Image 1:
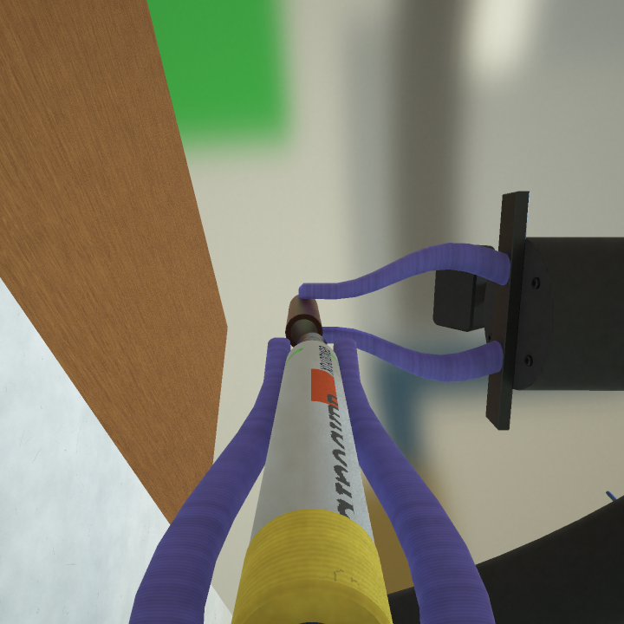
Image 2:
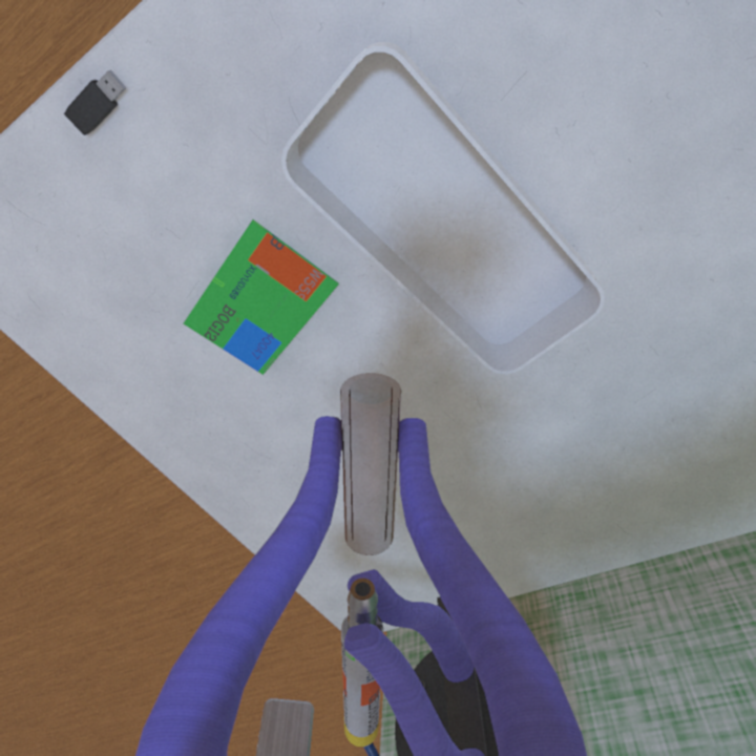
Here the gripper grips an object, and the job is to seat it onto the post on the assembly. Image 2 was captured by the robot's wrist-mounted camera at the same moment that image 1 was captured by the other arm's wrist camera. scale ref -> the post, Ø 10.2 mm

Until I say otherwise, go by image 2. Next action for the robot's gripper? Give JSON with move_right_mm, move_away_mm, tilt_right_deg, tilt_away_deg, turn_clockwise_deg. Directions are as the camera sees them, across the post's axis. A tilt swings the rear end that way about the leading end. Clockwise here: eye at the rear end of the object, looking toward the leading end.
{"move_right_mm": -1.8, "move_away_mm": -3.1, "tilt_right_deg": 0, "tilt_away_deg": -1, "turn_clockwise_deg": 0}
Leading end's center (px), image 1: (304, 332)
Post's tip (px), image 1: (311, 343)
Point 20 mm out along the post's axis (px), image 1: (311, 330)
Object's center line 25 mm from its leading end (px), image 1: (303, 319)
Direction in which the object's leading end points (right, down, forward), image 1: [0.02, 0.19, -0.98]
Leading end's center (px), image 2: (369, 535)
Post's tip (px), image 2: (362, 589)
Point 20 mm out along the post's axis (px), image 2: (362, 551)
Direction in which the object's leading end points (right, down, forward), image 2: [-0.02, 0.81, 0.58]
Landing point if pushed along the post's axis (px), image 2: (368, 580)
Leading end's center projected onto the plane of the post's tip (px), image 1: (302, 348)
